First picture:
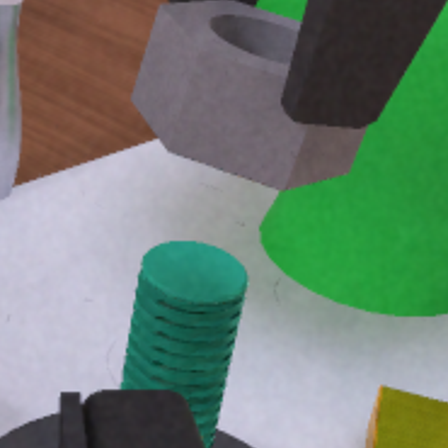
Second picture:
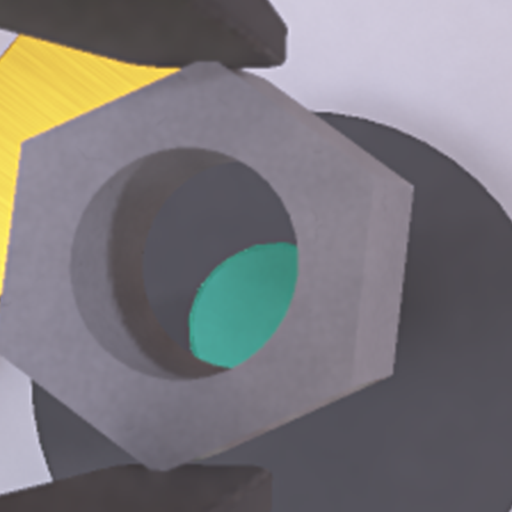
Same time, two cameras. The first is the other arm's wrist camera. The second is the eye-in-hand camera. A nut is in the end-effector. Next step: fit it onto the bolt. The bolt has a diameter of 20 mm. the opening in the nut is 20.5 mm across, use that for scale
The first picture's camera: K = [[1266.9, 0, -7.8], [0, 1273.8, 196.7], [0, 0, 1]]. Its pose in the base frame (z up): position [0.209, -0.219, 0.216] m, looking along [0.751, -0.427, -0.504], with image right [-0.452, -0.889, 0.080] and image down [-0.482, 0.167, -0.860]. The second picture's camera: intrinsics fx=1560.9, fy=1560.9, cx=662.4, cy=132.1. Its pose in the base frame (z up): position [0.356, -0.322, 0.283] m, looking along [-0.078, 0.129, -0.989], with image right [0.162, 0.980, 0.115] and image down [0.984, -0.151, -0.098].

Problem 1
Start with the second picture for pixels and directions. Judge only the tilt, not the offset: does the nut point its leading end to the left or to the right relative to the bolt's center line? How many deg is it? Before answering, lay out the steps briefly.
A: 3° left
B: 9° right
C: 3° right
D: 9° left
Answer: Leading end at (244, 263)
10 mm back along its center line: (210, 263)
If it were straight, that would be at (228, 262)
The difference has a component of 17.9 px to the left
At about 11.08 px/mm, that's 17.9 / 11.08 = 1.6 mm
Its rear end leans asin(1.6 / 10) = 9° that way, so its leading end points to the right
Answer: B

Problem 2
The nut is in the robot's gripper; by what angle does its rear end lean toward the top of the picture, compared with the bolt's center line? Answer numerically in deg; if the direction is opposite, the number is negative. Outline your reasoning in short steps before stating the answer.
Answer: Leading end at (244, 263)
10 mm back along its center line: (210, 263)
If it were straight, that would be at (228, 262)
The difference has a component of 1.1 px toward the bottom of the picture
At about 10.84 px/mm, that's 1.1 / 10.84 = 0.1 mm
Its rear end leans asin(0.1 / 10) = 1° that way, so its leading end points toward the top of the picture
Answer: -1

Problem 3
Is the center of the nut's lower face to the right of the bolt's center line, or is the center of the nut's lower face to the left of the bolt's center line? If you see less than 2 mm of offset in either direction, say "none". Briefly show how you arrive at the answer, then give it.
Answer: Leading end at (244, 263), bolt at (272, 326)
Gap along the axis ≈ 30.0 mm
Pushed straight on, it lands at (282, 267)
Its miss has a component of 8.6 px to the right
Scale that way ≈ 8.68 px/mm
Offset = 8.6 / 8.68 = 1.0 mm
Answer: none

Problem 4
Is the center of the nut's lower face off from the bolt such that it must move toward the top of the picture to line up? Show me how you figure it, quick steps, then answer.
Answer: Leading end at (244, 263), bolt at (272, 326)
Gap along the axis ≈ 30.0 mm
Pushed straight on, it lands at (282, 267)
Its miss has a component of 58.8 px toward the top of the picture
Scale that way ≈ 8.54 px/mm
Offset = 58.8 / 8.54 = 6.9 mm
Answer: No
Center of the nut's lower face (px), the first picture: (237, 137)
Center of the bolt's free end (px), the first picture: (195, 267)
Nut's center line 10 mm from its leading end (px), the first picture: (257, 81)
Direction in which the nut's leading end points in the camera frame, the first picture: [-0.23, 0.87, 0.44]
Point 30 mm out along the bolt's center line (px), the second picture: (232, 334)
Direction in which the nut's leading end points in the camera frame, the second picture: [0.05, 0.09, 1.00]
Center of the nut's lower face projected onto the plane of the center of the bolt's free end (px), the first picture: (206, 290)

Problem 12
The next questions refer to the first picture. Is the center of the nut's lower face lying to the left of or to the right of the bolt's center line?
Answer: Right

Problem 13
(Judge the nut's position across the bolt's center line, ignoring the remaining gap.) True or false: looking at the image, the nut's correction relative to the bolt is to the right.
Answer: False

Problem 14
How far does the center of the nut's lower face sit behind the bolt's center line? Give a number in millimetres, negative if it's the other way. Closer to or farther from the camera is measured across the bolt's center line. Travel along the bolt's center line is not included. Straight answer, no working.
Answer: -6.4
